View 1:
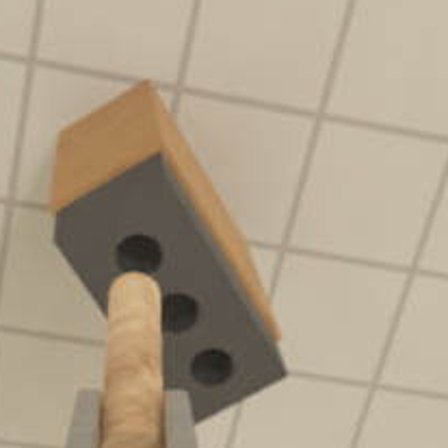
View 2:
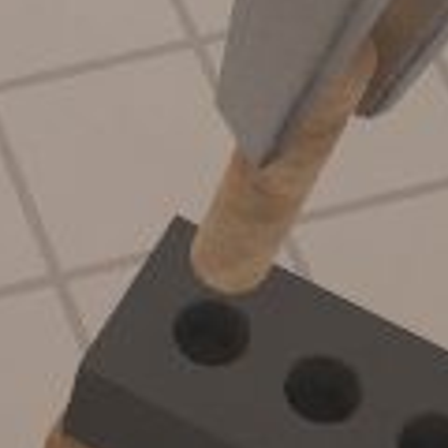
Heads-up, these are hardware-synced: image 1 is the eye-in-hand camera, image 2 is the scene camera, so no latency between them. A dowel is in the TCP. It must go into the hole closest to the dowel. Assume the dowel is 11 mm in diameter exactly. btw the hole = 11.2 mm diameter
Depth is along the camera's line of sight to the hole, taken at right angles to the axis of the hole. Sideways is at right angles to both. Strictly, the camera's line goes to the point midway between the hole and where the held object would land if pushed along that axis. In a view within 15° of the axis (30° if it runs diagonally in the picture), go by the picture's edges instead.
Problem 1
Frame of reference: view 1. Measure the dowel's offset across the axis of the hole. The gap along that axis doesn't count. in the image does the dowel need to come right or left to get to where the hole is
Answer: right
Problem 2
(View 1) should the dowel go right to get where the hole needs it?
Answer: yes
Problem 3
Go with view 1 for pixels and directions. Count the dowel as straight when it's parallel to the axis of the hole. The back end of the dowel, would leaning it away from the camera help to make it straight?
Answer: No
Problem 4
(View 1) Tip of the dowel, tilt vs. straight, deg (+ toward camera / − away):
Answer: 6°
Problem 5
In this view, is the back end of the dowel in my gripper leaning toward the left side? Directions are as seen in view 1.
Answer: Yes
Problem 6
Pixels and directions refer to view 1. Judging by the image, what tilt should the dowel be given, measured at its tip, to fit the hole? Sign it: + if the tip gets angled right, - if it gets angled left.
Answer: -3°
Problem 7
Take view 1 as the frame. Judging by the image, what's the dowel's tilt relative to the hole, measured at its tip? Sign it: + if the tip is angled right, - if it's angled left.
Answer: 3°
